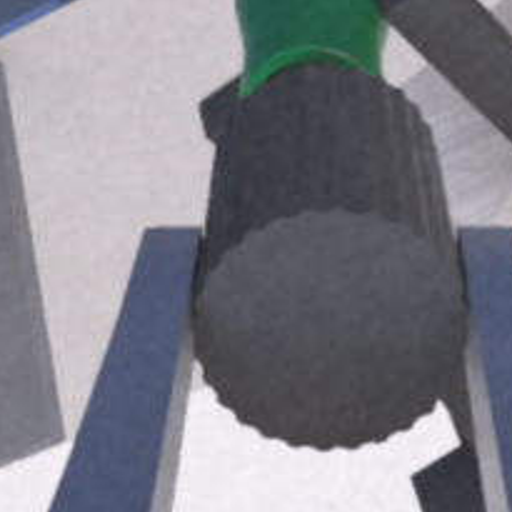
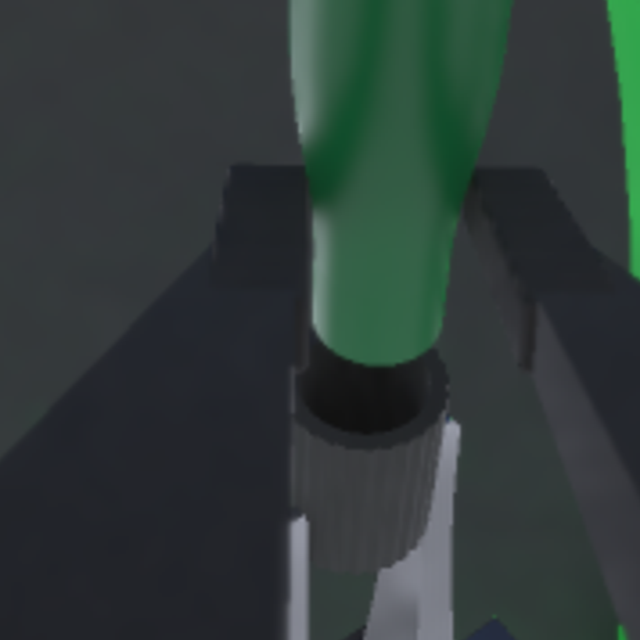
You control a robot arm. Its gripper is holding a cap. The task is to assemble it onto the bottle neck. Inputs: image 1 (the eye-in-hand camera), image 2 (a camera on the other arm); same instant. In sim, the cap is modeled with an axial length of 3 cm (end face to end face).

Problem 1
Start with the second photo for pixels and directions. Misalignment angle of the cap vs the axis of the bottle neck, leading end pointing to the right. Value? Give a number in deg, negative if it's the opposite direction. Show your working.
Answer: Leading end at (363, 379)
20 mm back along its center line: (355, 467)
If it were straight, that would be at (358, 467)
The difference has a component of 2.4 px to the left
At about 6.86 px/mm, that's 2.4 / 6.86 = 0.3 mm
Its rear end leans asin(0.3 / 20) = 1° that way, so its leading end points to the right
=> 1
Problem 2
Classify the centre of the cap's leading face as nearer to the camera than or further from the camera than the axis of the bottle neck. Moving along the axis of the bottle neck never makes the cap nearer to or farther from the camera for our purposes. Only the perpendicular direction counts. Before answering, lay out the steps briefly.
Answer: The second photo: leading end at (363, 379), bottle neck at (377, 316)
The first photo: leading end at (325, 167), bottle neck at (311, 116)
Let g be the gap along the axis, d the offset away from the second photo's camera, and s the offset to the right in the second photo
s ≈ -1.2 mm
In the second photo it looks 8.6 mm out along the axis: 0.67 g - 0.75 d = 8.6
In the first photo it looks 1.6 mm across the axis (right is positive): -0.69 d - 0.73 s = 1.6
Solving: g = 11.7 mm, d = -1.0 mm
=> nearer
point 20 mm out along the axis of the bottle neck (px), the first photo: (308, 207)
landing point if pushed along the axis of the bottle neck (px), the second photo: (367, 322)
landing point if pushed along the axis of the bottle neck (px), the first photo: (326, 116)
